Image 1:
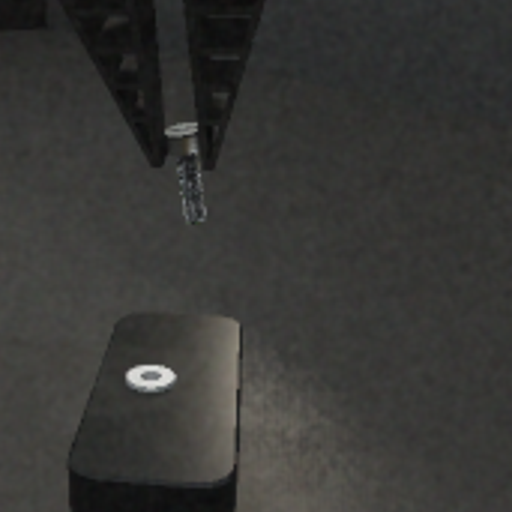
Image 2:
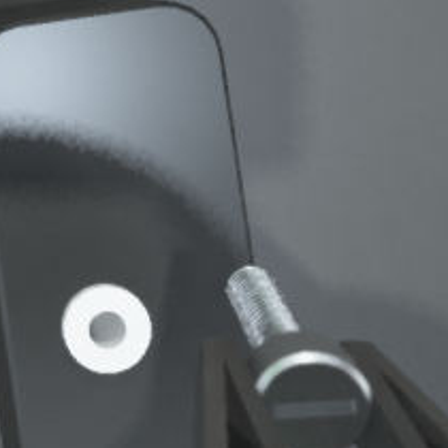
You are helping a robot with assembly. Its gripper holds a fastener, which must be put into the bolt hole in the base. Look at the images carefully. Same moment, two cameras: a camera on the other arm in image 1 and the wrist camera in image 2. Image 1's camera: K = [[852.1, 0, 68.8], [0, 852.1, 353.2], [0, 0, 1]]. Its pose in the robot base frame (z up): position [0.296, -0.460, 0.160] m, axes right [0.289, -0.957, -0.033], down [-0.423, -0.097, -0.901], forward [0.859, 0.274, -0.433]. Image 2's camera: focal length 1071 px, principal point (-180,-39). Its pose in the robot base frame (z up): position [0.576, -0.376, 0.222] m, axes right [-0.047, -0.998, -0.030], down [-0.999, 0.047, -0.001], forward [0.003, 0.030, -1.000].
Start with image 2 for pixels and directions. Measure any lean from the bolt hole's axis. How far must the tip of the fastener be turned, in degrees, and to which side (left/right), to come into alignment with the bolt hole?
7 degrees, left

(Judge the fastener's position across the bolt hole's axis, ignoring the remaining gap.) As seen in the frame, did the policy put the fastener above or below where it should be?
Above

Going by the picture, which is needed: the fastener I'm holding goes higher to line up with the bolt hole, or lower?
lower

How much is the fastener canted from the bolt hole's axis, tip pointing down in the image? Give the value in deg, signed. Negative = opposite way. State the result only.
-9

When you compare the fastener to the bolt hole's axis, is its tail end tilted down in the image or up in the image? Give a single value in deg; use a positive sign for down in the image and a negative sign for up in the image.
9
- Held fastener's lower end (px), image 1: (195,219)
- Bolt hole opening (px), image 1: (150,375)
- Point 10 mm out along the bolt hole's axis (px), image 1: (151,345)
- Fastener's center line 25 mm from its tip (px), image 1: (183,136)
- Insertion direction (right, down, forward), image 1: [0.03, 0.90, 0.43]
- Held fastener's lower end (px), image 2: (251,288)
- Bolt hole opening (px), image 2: (107,329)
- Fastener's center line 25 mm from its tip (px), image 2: (308,398)
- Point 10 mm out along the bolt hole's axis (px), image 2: (122,352)
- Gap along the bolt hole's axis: 41.9 mm
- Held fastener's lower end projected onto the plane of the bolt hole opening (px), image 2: (155,210)
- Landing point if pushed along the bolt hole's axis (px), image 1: (191,351)
